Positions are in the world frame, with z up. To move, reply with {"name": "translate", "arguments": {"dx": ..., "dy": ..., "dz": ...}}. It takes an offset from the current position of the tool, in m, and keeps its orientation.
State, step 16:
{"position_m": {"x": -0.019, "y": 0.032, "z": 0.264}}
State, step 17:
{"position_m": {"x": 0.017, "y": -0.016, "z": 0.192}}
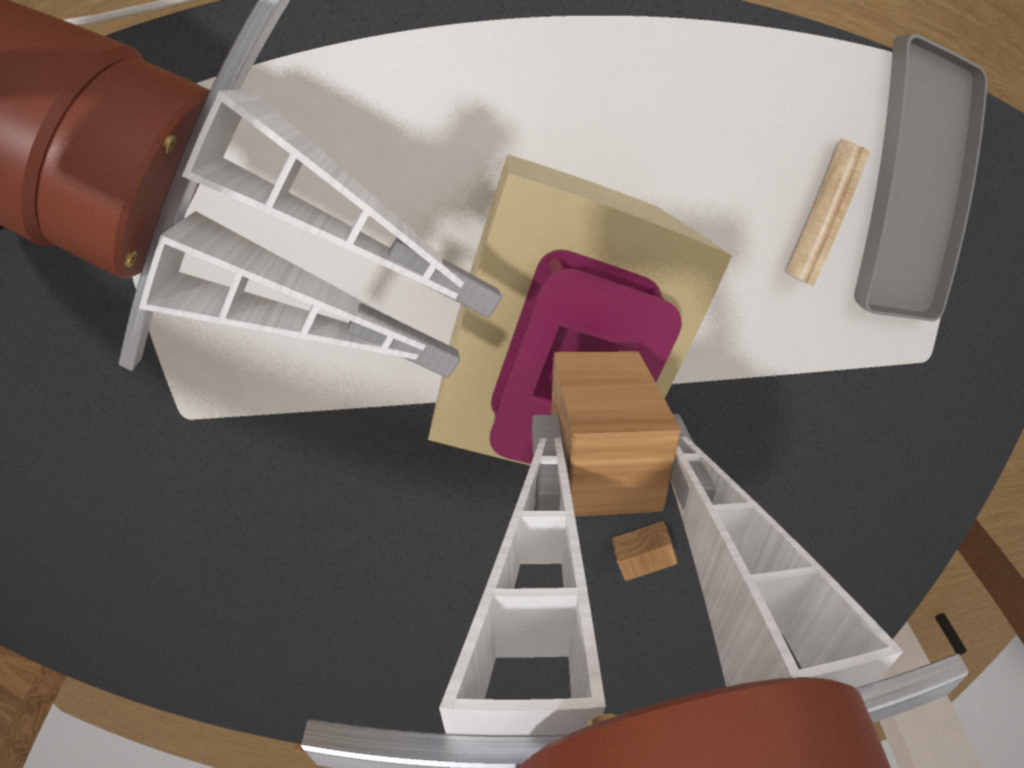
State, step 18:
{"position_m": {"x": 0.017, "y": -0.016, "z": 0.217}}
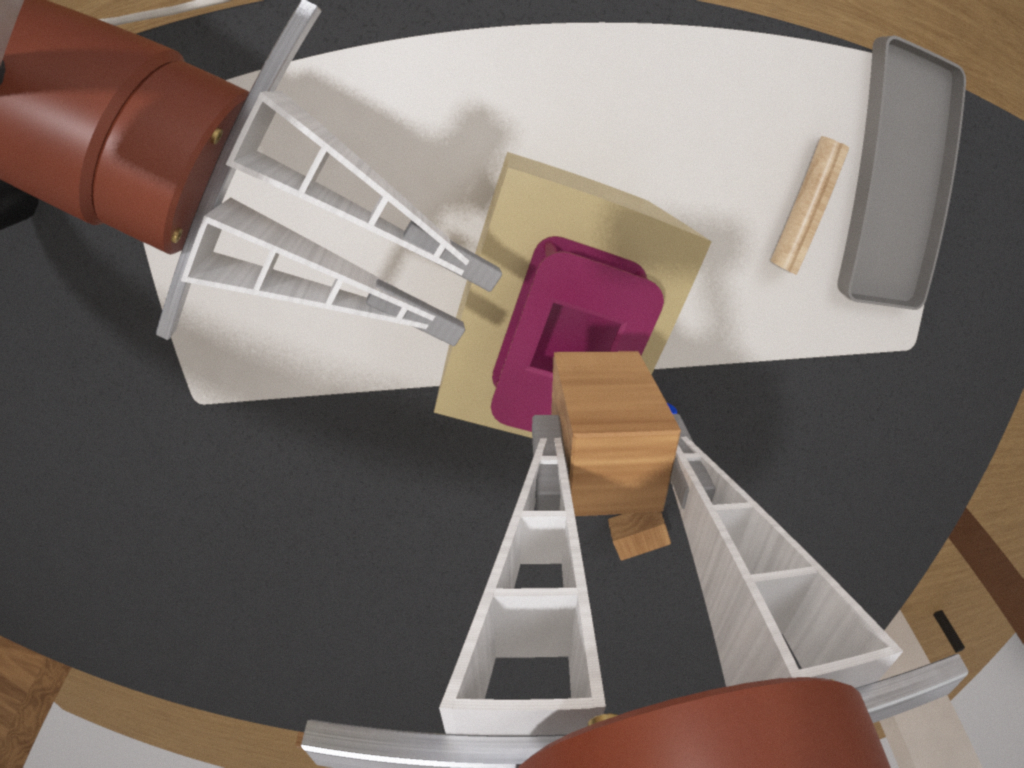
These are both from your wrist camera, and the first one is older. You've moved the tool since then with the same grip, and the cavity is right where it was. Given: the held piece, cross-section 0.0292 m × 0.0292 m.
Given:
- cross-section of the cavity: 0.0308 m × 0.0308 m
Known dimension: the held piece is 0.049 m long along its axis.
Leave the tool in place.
{"name": "translate", "arguments": {"dx": 0.000, "dy": 0.000, "dz": 0.000}}

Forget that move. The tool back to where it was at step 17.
{"name": "translate", "arguments": {"dx": 0.000, "dy": 0.000, "dz": -0.025}}
